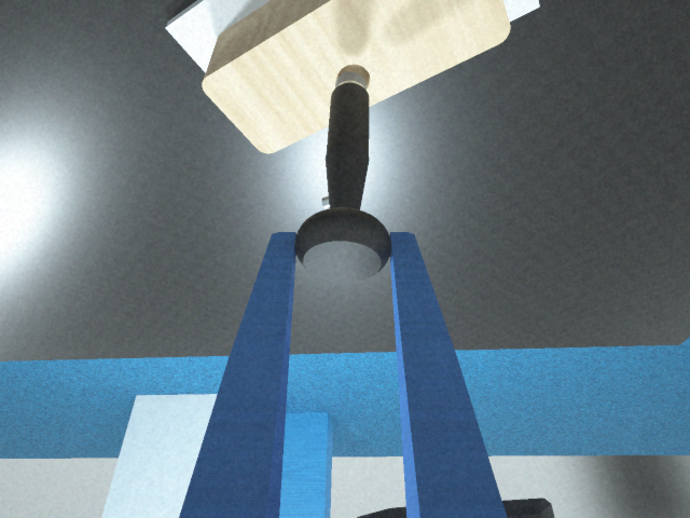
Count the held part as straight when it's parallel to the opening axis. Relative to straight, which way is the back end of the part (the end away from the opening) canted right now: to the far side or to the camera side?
Far side
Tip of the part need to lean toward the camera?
No
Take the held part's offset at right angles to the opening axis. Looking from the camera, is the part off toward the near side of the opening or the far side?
Near side
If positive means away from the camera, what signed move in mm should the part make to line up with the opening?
+5 mm
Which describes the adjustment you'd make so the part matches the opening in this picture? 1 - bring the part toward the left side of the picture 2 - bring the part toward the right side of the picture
2
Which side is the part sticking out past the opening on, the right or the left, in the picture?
left
